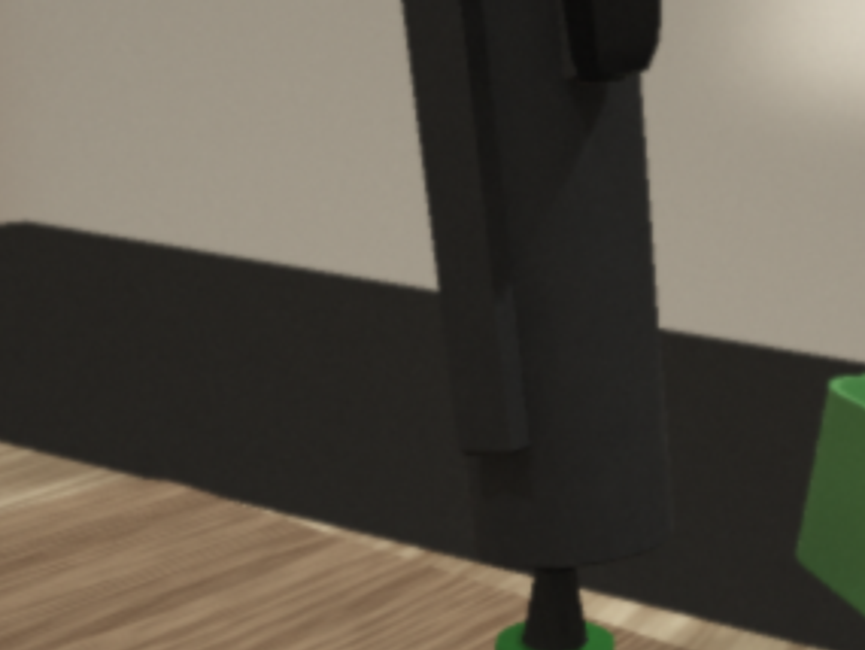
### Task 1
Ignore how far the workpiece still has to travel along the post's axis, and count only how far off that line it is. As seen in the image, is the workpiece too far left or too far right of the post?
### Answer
Too far right
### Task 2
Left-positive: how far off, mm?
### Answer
-1.7 mm
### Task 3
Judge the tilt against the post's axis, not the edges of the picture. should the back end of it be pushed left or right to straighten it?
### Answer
right
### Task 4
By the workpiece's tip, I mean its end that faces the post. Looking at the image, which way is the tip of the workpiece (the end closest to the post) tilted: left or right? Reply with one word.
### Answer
right
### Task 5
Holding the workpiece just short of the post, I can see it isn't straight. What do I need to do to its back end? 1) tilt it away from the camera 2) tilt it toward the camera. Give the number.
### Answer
2
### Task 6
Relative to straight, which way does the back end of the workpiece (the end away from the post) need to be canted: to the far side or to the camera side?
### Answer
Camera side
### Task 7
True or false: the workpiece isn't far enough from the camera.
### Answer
True
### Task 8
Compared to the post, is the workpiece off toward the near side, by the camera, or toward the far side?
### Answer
Toward the near side, 4.0 mm.
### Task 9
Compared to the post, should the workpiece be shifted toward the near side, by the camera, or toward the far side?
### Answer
Toward the far side, 4.0 mm.
